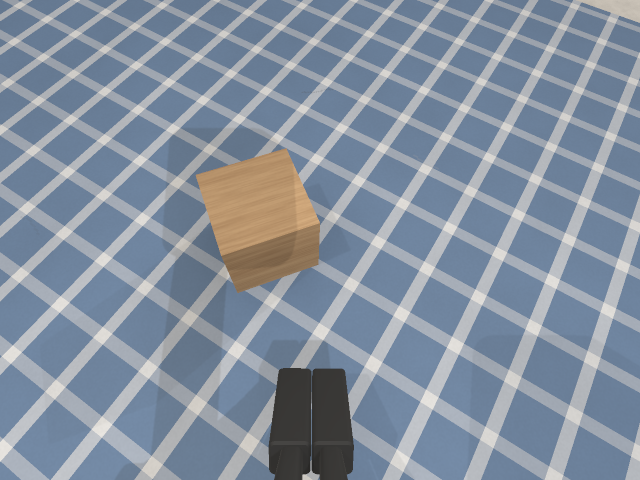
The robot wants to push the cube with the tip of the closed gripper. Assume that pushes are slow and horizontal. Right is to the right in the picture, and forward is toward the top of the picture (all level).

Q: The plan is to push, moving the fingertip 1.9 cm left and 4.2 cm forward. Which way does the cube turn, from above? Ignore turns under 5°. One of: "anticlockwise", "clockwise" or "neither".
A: clockwise
